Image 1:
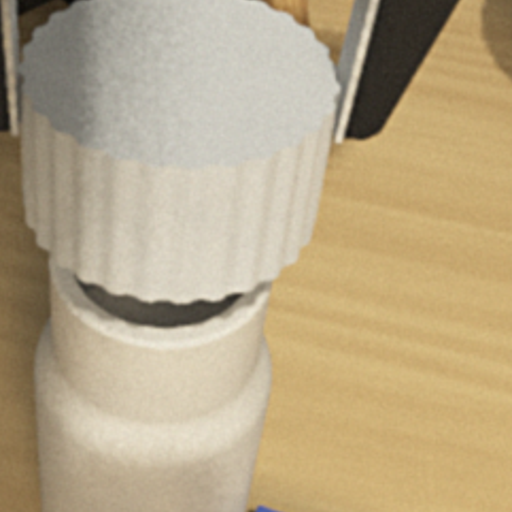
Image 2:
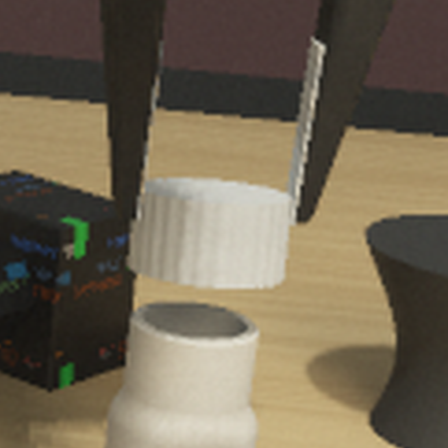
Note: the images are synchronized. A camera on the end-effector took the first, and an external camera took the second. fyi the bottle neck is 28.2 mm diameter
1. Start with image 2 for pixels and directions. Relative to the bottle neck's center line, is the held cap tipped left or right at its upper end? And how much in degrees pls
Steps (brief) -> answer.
Bottom at [205, 271]
10 mm back along its center line: [209, 226]
If it were straight, that would be at [210, 228]
The difference has a component of 1.5 px left
At about 4.67 px/mm, that's 1.5 / 4.67 = 0.3 mm
Its upper end leans asin(0.3 / 10) = 2° that way, so its bottom points right
Answer: 2° left

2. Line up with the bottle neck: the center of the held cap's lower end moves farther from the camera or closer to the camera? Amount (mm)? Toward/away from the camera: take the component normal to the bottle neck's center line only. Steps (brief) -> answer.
Image 2: bottom at [205, 271], bottle neck at [194, 321]
Image 1: bottom at [169, 200], bottle neck at [162, 254]
Let g be the gap along the axis, d the offset away from image 2's camera, and s the offset to the right in image 2
s ≈ 0.9 mm
In image 2 it looks 11.0 mm out along the axis: 0.95 g + 0.32 d = 11.0
In image 1 it looks 6.4 mm out along the axis: 0.66 g + 0.73 d - 0.18 s = 6.4
Solving: g = 12.3 mm, d = -2.1 mm
Answer: 2.1 mm farther

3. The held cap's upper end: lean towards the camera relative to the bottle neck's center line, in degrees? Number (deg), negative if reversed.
-6

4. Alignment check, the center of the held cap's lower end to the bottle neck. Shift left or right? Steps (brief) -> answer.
Bottom at [205, 271], bottle neck at [194, 321]
Gap along the axis ≈ 12.3 mm
Pushed straight on, it lands at [198, 324]
Its miss has a component of 4.3 px right
Scale that way ≈ 4.6 px/mm
Offset = 4.3 / 4.6 = 0.9 mm
Answer: left
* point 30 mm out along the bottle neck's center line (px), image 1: [176, 67]
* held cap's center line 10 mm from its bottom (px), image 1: [175, 129]
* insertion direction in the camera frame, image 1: [-0.03, 0.62, 0.78]
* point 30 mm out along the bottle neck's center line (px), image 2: [210, 191]
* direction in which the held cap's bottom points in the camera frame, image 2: [-0.06, 0.98, 0.18]
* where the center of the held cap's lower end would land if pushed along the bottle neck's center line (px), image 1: [164, 269]

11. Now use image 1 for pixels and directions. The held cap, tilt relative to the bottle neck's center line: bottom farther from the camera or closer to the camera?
closer

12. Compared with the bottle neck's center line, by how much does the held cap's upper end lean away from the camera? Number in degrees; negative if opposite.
6
